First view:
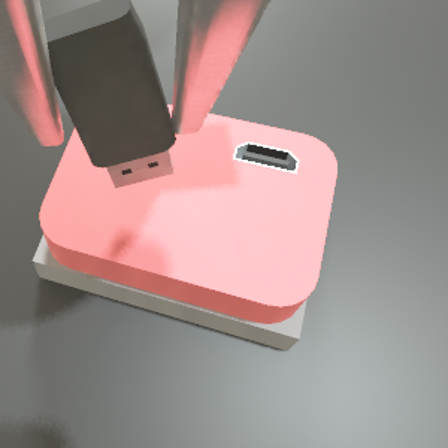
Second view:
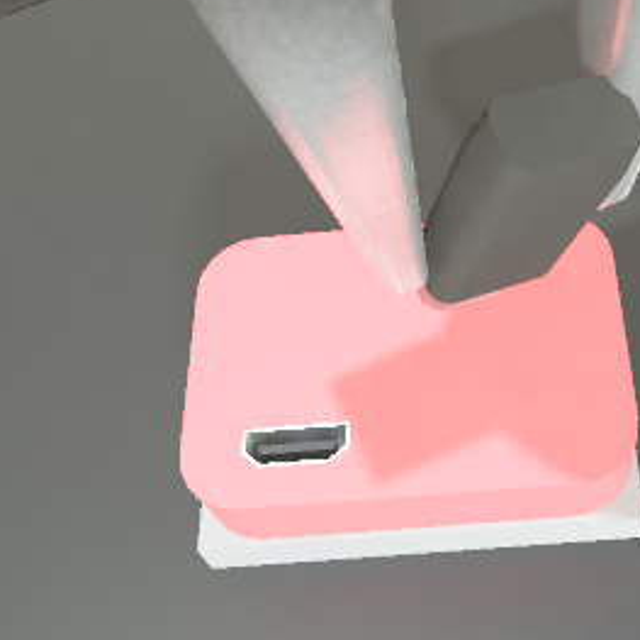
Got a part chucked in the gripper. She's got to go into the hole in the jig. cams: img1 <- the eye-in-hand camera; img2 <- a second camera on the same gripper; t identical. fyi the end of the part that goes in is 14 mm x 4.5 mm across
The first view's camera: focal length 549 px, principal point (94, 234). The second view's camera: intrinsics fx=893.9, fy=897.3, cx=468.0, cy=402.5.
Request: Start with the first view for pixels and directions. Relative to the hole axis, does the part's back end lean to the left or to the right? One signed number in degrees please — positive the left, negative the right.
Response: +19

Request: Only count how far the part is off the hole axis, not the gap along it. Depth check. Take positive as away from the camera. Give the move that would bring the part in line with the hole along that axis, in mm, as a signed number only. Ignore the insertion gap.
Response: +16.6

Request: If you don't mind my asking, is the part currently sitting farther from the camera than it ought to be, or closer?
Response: closer

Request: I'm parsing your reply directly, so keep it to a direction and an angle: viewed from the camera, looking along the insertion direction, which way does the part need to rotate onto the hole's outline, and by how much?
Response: clockwise 22°

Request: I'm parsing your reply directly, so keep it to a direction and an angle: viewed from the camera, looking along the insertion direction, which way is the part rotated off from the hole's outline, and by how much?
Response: counterclockwise 22°

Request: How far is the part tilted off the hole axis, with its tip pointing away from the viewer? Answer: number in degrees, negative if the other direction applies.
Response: -11

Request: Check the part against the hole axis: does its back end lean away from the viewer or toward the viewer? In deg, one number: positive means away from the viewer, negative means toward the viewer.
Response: +11
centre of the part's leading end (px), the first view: (144, 175)
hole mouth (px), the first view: (266, 156)
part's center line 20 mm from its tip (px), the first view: (118, 106)
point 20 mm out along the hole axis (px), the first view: (285, 104)
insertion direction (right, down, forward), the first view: [0.08, 0.44, 0.90]
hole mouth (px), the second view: (295, 445)
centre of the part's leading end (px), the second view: (464, 289)
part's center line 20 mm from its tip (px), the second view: (507, 219)
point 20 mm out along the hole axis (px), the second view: (256, 377)
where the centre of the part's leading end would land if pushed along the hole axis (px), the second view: (468, 320)
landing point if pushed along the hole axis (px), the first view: (144, 193)
